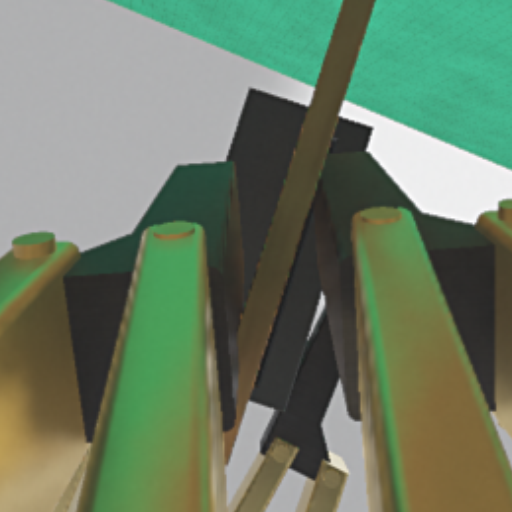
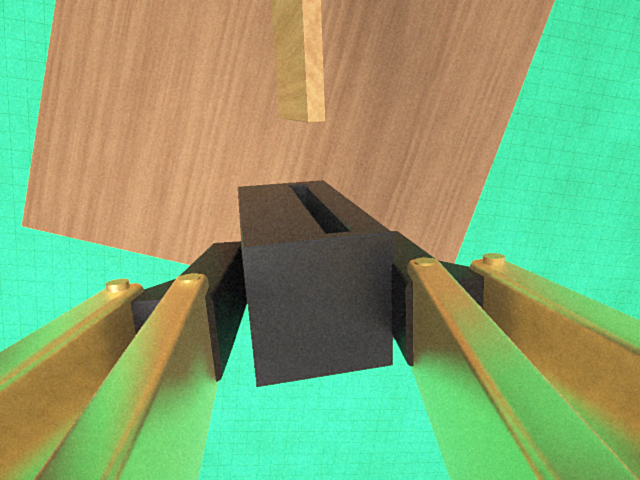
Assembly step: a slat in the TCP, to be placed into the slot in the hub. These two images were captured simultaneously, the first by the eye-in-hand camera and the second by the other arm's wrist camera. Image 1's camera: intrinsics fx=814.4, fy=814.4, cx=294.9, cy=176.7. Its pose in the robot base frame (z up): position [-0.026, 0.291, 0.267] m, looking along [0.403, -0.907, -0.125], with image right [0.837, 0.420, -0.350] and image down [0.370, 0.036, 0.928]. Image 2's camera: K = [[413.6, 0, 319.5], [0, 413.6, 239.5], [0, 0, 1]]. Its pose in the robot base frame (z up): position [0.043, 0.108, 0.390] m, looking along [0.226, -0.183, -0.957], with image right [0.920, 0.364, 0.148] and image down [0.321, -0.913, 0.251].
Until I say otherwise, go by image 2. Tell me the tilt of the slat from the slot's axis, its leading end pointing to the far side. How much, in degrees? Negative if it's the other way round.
0
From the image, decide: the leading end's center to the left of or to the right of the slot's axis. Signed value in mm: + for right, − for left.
-4.0
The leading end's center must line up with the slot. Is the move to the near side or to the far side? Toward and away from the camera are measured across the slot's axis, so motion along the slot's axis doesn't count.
near side
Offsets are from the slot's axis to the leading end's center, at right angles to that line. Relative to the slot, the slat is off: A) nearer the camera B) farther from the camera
B
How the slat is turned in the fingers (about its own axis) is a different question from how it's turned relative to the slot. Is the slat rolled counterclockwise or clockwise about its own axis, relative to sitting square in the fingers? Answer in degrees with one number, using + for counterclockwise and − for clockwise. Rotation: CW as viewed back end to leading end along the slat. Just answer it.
-22
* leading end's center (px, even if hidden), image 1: [286, 224]
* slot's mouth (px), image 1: [285, 257]
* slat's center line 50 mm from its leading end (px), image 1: [288, 218]
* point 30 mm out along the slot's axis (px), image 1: [287, 260]
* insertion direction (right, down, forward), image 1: [-0.02, 0.08, 1.00]
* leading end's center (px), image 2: [296, 119]
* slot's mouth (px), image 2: [313, 202]
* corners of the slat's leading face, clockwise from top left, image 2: [279, 118], [289, 117], [325, 121], [308, 122]
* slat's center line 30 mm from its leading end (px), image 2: [290, 13]
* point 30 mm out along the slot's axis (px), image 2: [309, 103]
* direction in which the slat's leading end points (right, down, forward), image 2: [0.04, 0.95, 0.30]
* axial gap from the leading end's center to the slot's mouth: 25.3 mm
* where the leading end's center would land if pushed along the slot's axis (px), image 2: [301, 198]
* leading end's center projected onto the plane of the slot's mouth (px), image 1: [285, 225]
